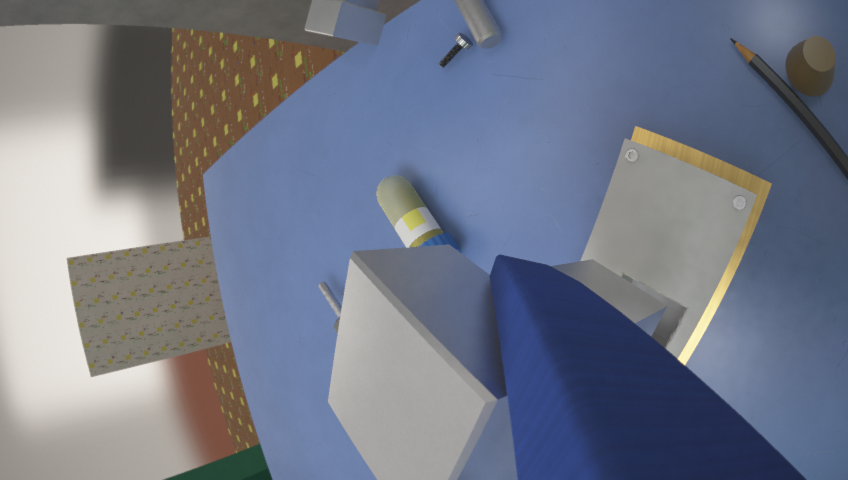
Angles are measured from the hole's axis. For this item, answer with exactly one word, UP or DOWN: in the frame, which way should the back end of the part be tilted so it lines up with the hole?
DOWN
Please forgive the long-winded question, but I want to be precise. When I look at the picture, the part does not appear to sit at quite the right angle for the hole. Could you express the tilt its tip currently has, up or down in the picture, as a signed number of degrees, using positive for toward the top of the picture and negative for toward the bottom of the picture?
-3°
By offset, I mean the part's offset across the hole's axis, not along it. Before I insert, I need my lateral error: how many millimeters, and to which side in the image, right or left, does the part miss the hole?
2.8 mm, left
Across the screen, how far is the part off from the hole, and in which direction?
2.8 mm to the left
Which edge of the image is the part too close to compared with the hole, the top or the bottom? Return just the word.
top
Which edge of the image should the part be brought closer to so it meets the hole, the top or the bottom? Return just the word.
bottom
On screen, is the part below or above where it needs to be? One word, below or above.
above
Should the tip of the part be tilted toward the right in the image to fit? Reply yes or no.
no
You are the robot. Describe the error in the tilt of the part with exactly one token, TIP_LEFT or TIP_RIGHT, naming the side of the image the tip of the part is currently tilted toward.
TIP_RIGHT
